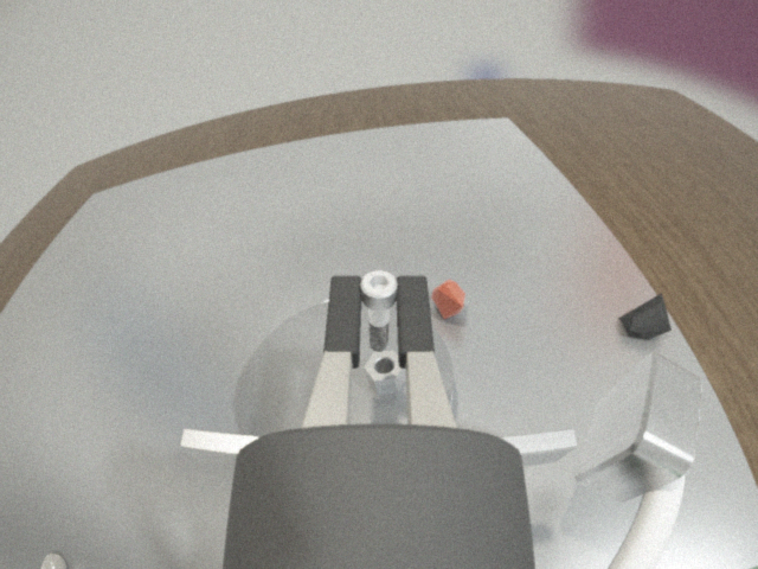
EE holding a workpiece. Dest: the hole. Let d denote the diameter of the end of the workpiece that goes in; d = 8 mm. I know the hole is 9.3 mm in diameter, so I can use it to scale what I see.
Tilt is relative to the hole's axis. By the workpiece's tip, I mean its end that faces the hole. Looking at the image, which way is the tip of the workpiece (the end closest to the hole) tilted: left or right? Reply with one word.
left
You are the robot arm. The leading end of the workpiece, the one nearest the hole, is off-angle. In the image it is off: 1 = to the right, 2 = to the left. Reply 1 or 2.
2
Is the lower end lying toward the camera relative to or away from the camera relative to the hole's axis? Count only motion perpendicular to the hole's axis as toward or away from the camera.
toward
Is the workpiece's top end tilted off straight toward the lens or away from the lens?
Toward the lens, 6 degrees.
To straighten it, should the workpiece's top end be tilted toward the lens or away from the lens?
Away from the lens, 6 degrees.
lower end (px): x=378, y=344
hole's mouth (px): x=384, y=365
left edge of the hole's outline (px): x=374, y=367
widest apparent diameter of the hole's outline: 19 px
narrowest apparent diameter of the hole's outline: 15 px
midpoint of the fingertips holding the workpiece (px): x=378, y=284
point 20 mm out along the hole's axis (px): x=379, y=340
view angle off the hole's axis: 35°
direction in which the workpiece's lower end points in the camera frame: [0.00, 0.66, 0.75]
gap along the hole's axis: 26 mm
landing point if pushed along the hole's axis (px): x=385, y=378
